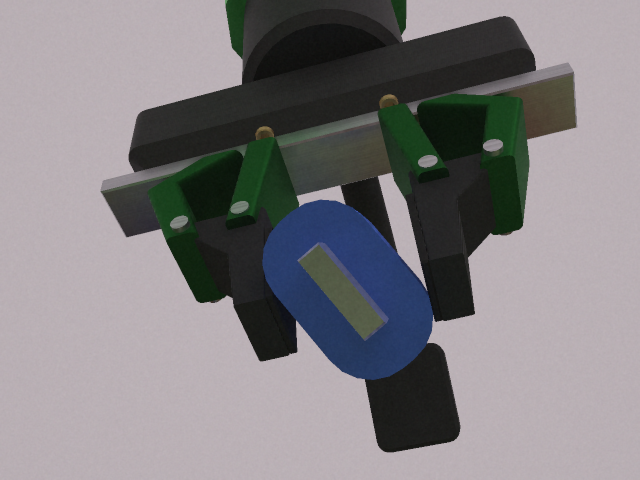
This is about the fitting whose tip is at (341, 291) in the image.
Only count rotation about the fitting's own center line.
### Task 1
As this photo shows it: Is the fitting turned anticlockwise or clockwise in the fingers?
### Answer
anticlockwise
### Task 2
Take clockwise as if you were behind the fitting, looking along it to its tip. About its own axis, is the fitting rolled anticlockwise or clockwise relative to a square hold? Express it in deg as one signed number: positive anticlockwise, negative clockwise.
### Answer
-27
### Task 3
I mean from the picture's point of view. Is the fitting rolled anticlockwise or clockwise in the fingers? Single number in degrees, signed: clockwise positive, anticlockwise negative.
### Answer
-27
